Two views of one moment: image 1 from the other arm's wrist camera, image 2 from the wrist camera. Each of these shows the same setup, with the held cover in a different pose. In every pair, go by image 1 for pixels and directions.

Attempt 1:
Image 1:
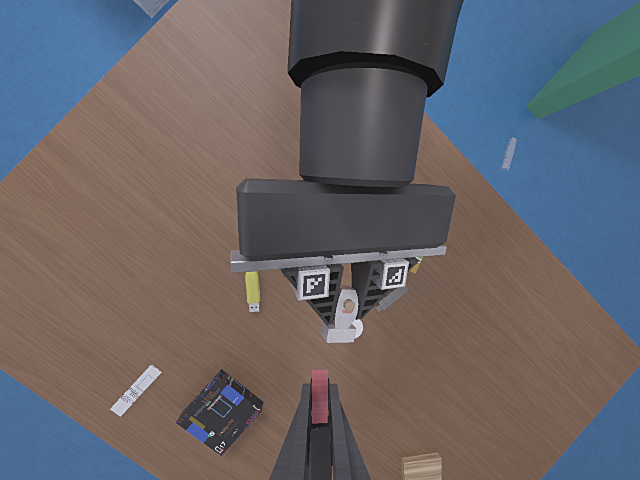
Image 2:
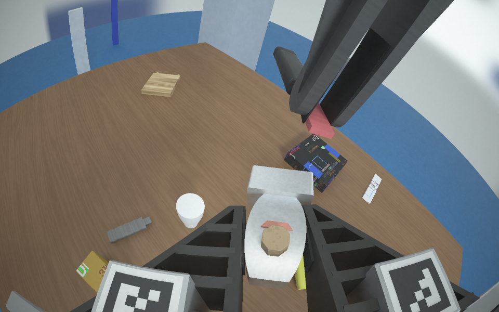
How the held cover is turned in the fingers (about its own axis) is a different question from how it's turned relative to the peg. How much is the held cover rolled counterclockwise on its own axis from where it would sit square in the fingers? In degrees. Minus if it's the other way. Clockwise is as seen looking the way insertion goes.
0

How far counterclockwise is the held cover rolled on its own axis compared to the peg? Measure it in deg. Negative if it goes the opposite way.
17

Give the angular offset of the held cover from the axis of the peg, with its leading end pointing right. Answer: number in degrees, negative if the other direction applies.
-9

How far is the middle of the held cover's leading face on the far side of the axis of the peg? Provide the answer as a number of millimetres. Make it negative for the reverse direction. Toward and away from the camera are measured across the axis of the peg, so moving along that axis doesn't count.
15.4

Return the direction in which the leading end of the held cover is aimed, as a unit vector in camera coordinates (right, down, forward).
[-0.16, 0.98, 0.09]

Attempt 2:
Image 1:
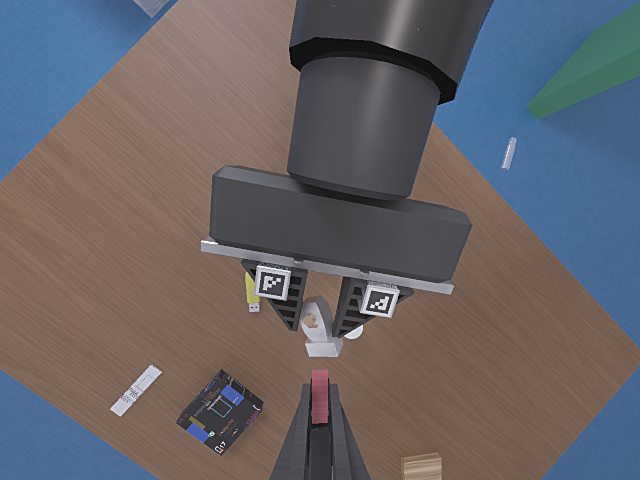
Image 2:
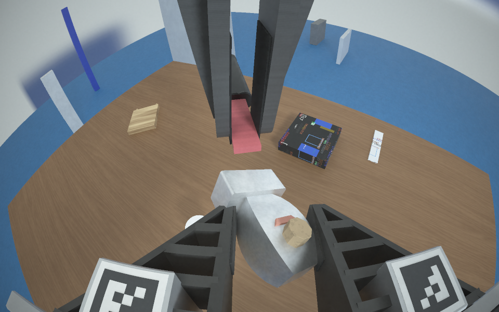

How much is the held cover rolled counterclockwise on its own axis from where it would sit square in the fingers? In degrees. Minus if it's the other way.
-24

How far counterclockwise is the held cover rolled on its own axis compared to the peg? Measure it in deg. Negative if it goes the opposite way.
-24

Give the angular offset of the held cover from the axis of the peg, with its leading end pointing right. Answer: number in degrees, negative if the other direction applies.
16

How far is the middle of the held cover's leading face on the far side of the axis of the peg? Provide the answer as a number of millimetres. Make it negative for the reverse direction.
4.9

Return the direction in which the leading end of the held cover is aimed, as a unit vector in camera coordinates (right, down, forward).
[0.27, 0.95, 0.15]

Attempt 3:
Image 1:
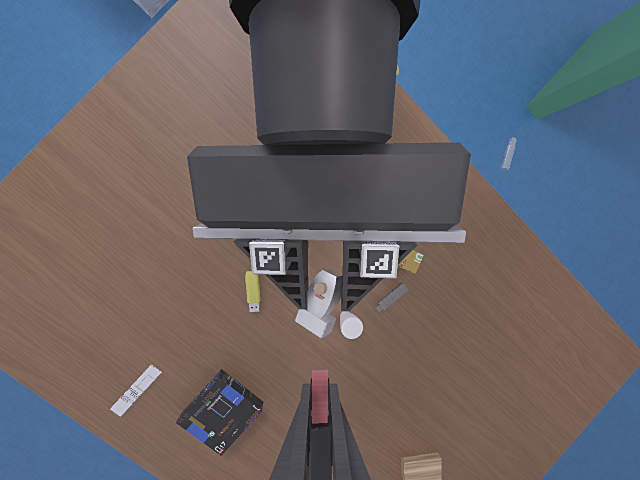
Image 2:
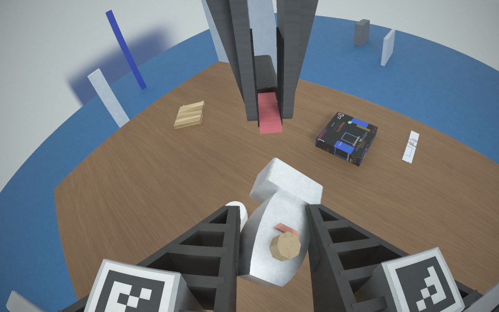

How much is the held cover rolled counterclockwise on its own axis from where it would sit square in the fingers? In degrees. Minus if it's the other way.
-26

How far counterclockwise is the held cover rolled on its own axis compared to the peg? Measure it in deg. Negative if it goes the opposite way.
-33

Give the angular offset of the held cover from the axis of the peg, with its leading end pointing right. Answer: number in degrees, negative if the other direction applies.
-19

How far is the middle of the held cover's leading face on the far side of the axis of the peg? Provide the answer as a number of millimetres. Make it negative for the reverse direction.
-0.1

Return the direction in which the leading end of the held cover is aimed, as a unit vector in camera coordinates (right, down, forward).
[-0.33, 0.94, 0.12]
